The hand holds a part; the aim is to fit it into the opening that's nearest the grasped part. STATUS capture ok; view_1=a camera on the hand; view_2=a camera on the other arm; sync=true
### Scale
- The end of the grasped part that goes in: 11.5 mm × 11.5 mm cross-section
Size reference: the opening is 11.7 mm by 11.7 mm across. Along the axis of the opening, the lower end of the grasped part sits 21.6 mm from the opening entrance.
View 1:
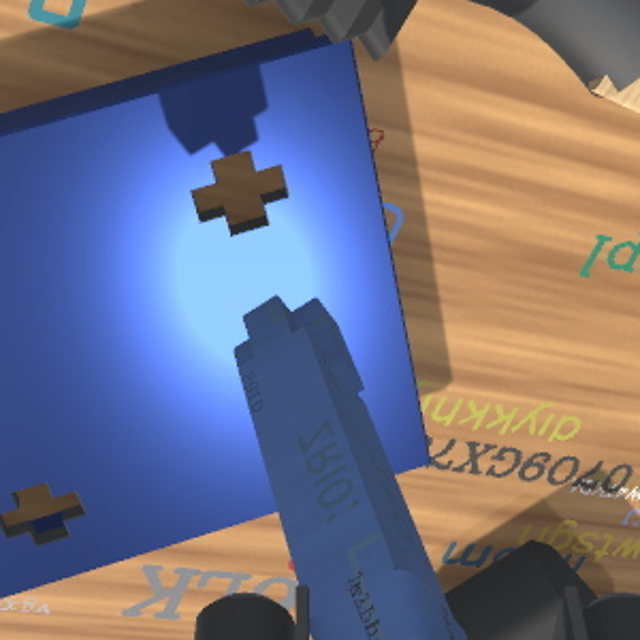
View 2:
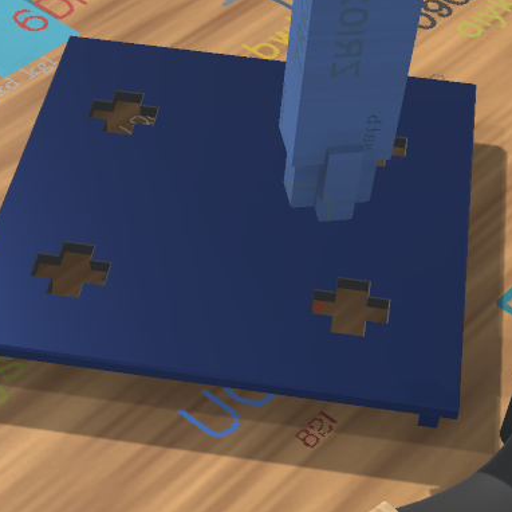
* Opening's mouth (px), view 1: (240, 193)
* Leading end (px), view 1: (284, 334)
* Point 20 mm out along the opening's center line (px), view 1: (271, 287)
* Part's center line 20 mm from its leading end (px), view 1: (327, 455)
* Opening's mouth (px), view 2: (350, 306)
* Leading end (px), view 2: (326, 193)
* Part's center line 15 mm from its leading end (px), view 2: (339, 106)
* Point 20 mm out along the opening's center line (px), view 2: (366, 207)
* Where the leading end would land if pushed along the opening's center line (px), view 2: (313, 301)
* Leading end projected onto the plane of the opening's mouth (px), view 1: (250, 229)

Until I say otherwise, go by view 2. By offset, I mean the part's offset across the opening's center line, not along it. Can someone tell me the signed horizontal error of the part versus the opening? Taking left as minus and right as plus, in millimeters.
-5.9 mm

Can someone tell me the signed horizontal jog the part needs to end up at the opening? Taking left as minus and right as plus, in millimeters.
+5.9 mm

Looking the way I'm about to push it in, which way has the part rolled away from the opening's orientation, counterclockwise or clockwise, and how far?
Counterclockwise, 19°.

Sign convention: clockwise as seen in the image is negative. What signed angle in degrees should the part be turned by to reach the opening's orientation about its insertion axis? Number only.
-19
